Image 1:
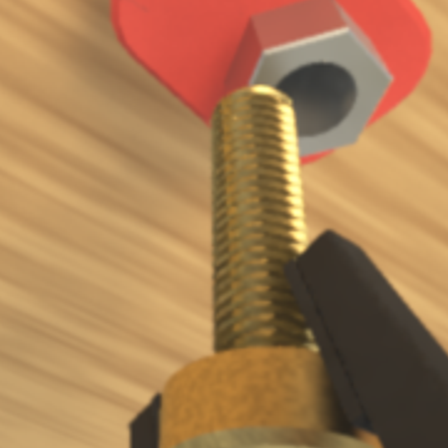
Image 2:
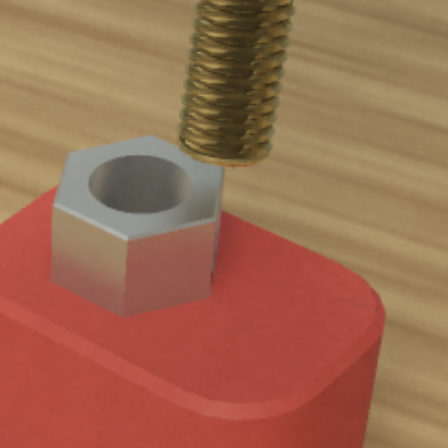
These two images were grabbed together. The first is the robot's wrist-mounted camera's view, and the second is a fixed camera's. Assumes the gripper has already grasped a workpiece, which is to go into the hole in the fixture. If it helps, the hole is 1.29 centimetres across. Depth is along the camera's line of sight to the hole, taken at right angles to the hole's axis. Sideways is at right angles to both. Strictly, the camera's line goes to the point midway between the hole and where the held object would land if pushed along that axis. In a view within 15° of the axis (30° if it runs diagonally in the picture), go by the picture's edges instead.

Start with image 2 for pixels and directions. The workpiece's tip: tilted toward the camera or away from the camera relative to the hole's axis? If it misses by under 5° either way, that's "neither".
Toward
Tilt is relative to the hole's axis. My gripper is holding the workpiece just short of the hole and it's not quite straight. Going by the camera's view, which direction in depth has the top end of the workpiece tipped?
Away from the camera
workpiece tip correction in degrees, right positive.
3
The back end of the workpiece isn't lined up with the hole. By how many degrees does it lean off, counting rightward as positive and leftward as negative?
+3°
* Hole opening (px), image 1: (312,101)
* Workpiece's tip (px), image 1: (251,116)
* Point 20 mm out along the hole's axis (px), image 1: (345,179)
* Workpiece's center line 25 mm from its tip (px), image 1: (259,248)
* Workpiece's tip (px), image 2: (222,148)
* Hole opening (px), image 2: (139,183)
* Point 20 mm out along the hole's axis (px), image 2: (148,44)
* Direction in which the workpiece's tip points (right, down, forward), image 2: [-0.04, 0.84, 0.54]
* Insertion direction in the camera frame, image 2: [0.05, 0.74, 0.67]
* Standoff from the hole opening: 5 mm
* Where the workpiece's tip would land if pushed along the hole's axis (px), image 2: (219,183)
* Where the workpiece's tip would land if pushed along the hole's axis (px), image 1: (246,98)
